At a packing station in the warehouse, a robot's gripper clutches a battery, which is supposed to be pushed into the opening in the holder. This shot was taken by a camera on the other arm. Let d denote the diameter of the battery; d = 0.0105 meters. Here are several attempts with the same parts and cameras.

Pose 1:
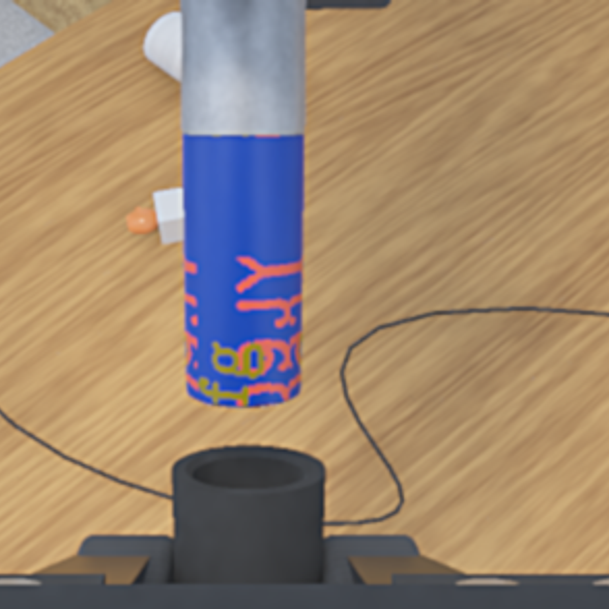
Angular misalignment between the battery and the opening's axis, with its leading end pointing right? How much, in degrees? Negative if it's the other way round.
0
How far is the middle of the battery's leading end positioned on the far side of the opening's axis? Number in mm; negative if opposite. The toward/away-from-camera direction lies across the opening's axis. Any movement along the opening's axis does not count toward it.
-2.9
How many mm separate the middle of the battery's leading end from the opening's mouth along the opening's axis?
8.2 mm

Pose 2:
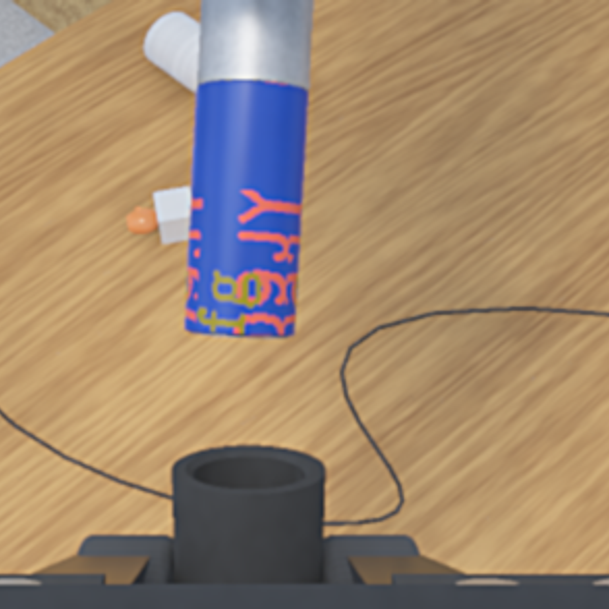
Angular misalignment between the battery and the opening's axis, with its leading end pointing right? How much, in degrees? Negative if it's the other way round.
-3
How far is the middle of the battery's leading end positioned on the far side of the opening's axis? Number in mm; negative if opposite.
+2.0
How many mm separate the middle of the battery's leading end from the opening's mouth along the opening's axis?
12.7 mm

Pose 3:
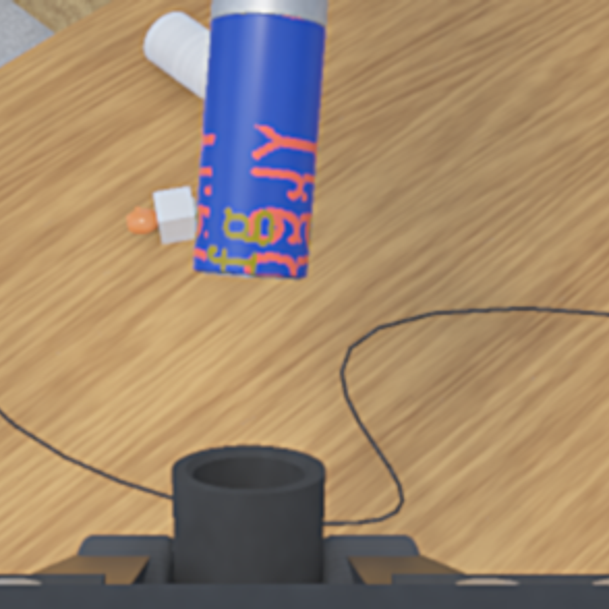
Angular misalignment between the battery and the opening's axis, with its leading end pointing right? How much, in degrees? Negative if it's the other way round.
-4
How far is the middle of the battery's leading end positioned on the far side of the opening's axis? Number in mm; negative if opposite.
0.0
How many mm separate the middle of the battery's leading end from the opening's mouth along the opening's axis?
18.6 mm

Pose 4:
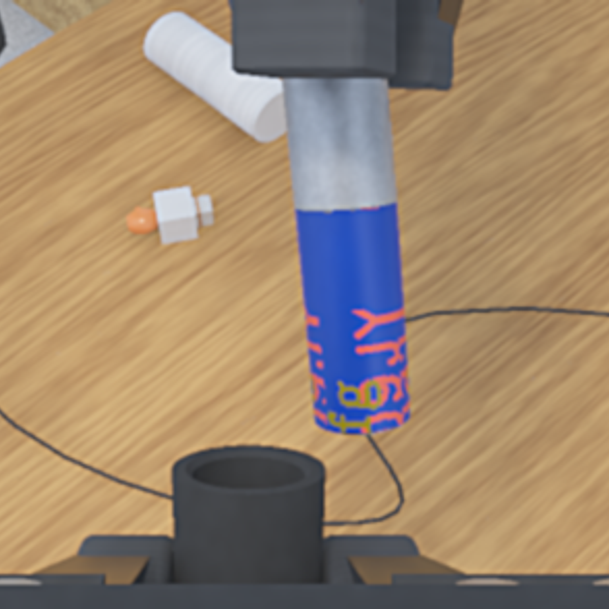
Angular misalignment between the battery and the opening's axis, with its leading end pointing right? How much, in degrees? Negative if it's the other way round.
+6
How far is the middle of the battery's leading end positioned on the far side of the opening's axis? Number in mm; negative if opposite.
+13.6
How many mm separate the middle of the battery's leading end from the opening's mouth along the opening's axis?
1.1 mm

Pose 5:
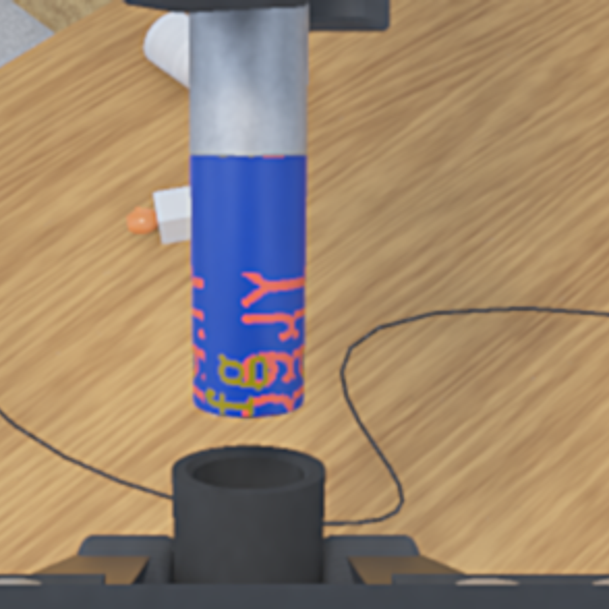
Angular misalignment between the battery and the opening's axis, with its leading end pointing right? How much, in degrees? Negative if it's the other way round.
0
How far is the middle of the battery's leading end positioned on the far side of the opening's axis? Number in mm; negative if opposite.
0.0
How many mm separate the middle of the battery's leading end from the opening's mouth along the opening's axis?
6.3 mm

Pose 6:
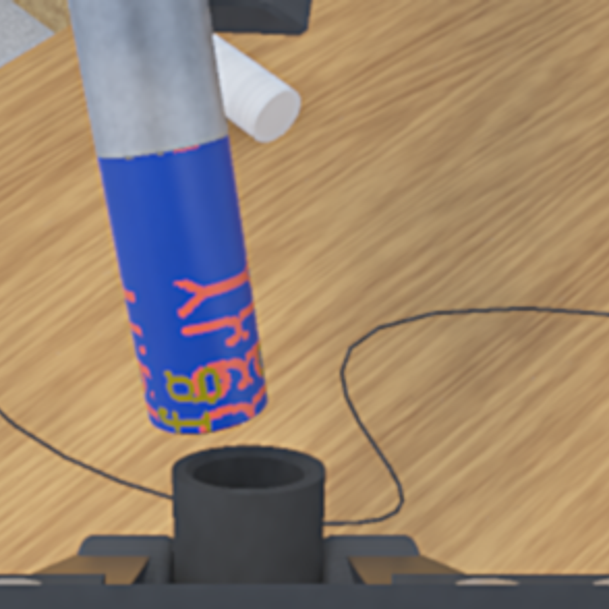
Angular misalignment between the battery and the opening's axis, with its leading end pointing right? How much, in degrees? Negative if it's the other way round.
+8
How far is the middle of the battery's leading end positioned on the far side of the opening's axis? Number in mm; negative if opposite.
-8.0
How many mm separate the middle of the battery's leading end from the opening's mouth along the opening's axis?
7.9 mm

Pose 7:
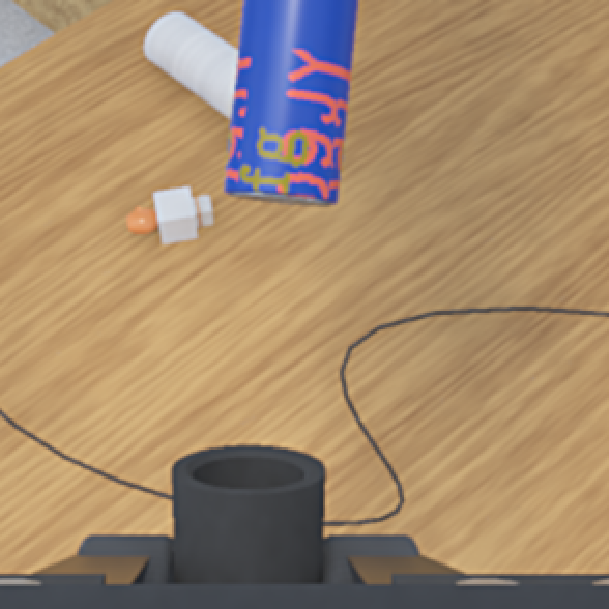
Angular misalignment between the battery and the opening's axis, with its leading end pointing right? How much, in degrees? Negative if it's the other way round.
-6
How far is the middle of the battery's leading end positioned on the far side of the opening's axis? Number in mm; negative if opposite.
+1.7
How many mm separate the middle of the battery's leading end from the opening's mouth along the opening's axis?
25.6 mm
